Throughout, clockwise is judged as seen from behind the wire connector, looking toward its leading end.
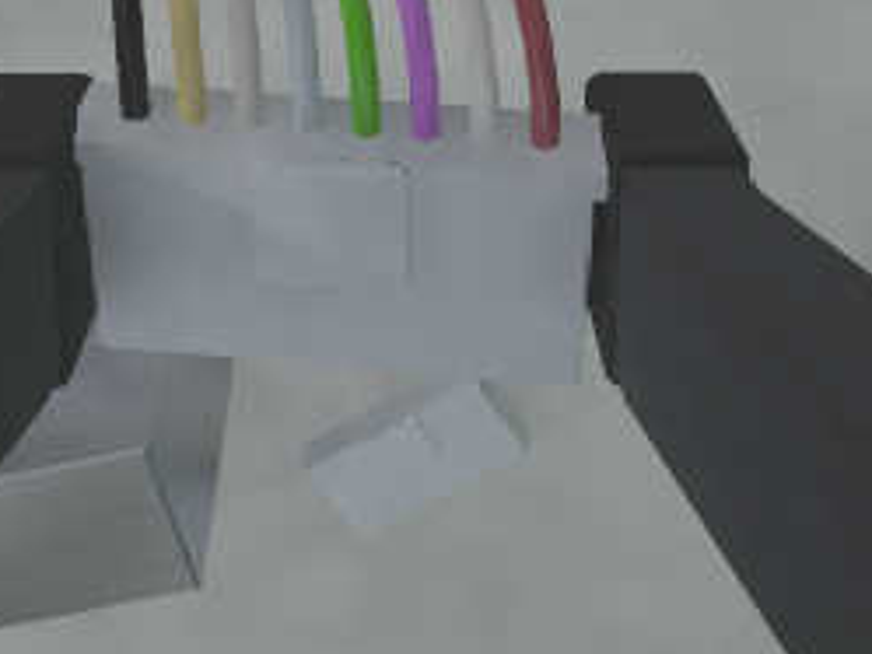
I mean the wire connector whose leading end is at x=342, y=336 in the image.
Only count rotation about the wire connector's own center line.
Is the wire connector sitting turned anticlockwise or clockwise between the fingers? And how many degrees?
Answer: 7 degrees clockwise
